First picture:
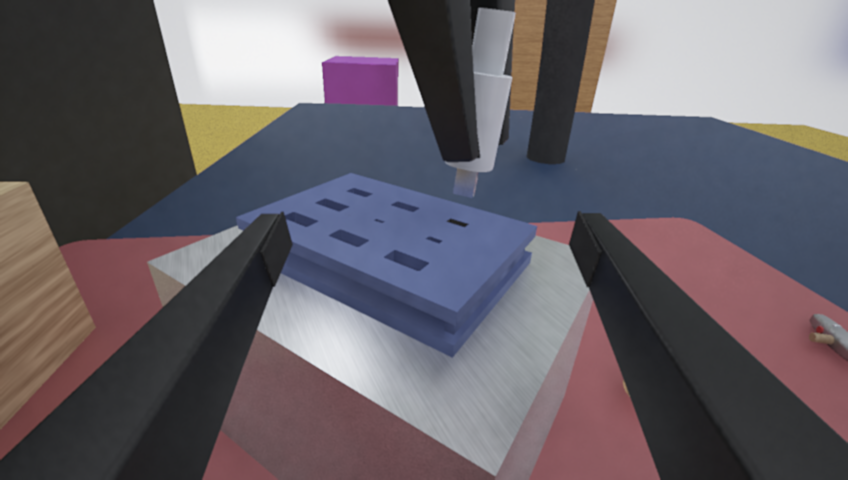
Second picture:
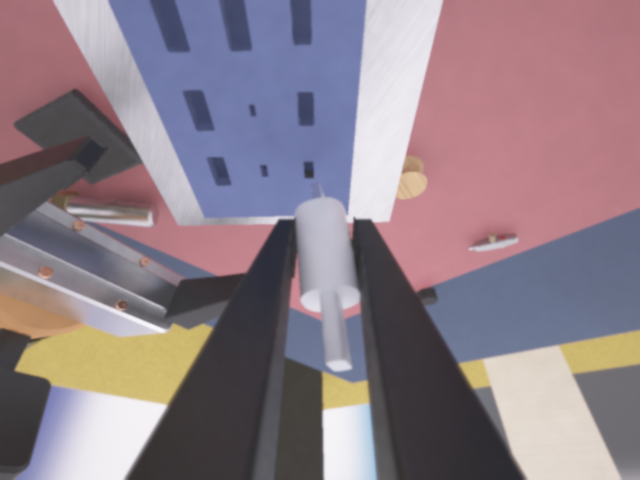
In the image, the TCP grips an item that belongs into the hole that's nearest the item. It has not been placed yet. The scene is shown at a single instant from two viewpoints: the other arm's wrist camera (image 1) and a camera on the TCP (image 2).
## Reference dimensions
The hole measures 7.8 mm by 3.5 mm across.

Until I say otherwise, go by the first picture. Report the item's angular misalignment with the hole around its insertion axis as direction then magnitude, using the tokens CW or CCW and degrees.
CCW 15
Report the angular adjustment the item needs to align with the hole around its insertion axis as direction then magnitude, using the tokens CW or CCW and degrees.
CW 15
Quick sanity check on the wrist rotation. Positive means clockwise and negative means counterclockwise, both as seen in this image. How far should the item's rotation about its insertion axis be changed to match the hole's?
15°
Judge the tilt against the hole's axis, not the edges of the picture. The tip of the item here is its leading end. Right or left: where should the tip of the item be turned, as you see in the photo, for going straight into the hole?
right
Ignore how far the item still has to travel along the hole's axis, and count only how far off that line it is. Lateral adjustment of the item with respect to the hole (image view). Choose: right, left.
Left
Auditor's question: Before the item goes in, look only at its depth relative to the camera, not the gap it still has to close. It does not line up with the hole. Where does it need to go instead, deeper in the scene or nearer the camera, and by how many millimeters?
Nearer the camera, 2.7 mm
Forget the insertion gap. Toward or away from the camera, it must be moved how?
Toward the camera
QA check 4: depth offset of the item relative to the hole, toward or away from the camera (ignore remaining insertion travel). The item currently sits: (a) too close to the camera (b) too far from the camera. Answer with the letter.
b
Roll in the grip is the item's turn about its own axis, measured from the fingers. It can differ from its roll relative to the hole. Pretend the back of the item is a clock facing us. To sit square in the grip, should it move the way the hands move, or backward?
It should move the way the hands move, 14°.
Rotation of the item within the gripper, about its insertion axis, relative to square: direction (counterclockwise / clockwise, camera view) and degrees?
counterclockwise, 14°
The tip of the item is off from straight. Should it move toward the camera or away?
away
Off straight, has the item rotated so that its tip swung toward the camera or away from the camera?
Toward the camera
